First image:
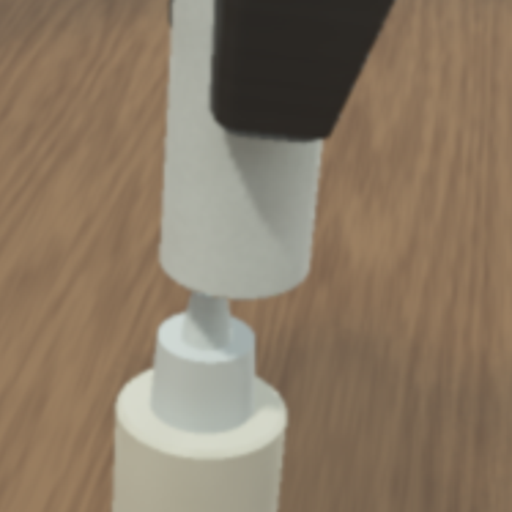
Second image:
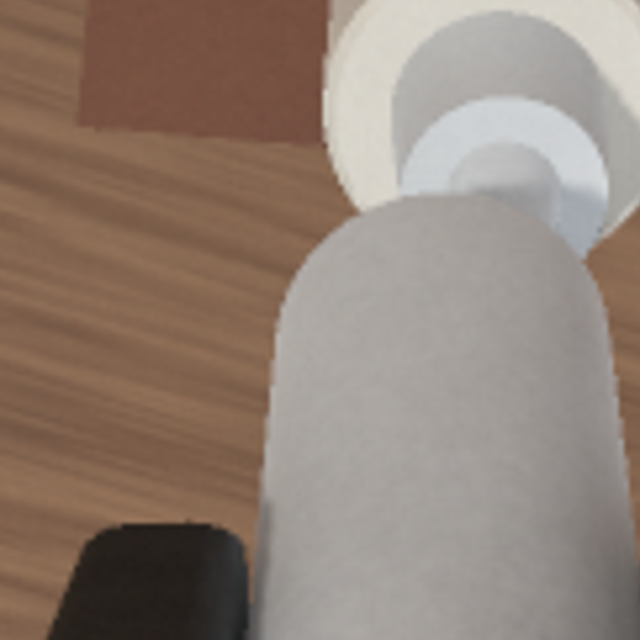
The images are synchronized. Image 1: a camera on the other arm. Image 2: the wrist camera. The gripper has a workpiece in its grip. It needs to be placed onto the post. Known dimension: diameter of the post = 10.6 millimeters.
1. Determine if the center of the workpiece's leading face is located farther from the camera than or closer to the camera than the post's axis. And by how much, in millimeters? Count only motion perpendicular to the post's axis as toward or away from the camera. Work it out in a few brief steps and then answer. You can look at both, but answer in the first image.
The first image: leading end at (234, 263), post at (209, 289)
The second image: leading end at (442, 345), post at (508, 255)
Let g be the gap along the axis, d the offset away from the first image's camera, and s the offset to the right in the first image
s ≈ 2.2 mm
In the first image it looks 2.6 mm out along the axis: 0.87 g + 0.5 d = 2.6
In the second image it looks -3.0 mm across the axis (right is positive): 0.96 d - 0.28 s = -3.0
Solving: g = 4.4 mm, d = -2.5 mm
Answer: 2.5 mm closer
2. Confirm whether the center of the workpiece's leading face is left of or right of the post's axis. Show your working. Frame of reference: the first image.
Leading end at (234, 263), post at (209, 289)
Gap along the axis ≈ 4.4 mm
Pushed straight on, it lands at (231, 303)
Its miss has a component of 22.5 px right
Scale that way ≈ 10.45 px/mm
Offset = 22.5 / 10.45 = 2.2 mm
Answer: right
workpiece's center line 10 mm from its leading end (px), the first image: (241, 167)
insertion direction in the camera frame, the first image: [-0.05, 0.86, 0.50]
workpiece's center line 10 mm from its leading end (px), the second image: (445, 487)
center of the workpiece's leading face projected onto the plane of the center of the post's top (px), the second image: (442, 290)
